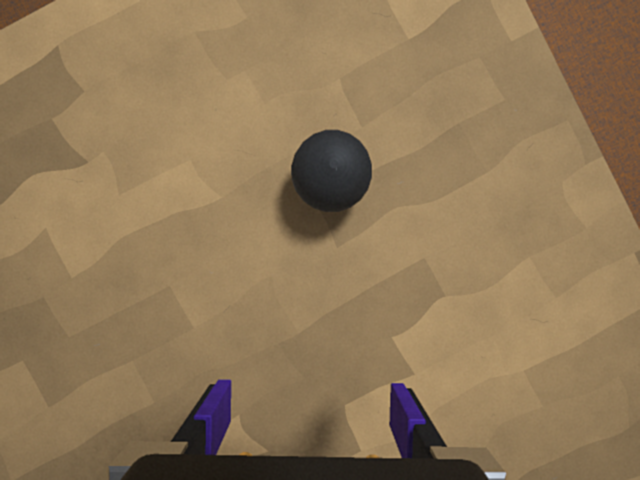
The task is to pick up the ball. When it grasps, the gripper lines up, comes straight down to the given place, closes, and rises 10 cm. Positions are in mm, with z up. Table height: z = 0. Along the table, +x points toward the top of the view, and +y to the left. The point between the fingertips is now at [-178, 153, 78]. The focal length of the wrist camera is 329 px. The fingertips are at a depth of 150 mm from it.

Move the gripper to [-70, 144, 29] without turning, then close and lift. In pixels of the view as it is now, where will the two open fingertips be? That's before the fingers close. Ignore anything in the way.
[265, 178] and [386, 182]

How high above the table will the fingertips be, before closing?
29 mm

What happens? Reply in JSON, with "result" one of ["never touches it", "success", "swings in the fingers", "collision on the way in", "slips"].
{"result": "success"}

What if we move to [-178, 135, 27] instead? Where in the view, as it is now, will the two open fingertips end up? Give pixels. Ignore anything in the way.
[283, 357] and [400, 359]

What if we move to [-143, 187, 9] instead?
[205, 293] and [314, 296]

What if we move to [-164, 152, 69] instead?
[237, 361] and [387, 364]

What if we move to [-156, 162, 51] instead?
[227, 333] and [362, 336]
